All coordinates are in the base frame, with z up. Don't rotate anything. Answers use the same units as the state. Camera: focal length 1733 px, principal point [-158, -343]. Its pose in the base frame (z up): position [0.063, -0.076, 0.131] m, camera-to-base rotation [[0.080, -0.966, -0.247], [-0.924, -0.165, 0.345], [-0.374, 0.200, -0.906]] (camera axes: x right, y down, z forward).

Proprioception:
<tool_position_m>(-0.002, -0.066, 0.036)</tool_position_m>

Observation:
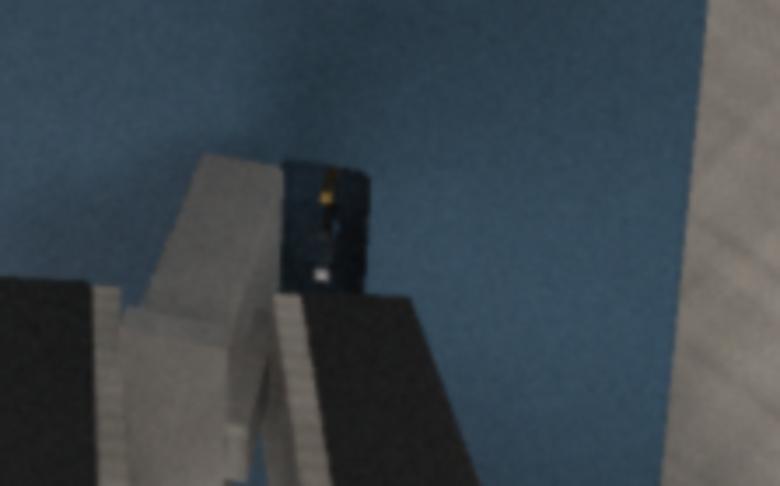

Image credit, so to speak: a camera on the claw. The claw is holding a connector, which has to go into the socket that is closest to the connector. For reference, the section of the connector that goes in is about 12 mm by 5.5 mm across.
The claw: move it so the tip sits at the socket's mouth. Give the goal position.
(-0.004, -0.071, 0.031)
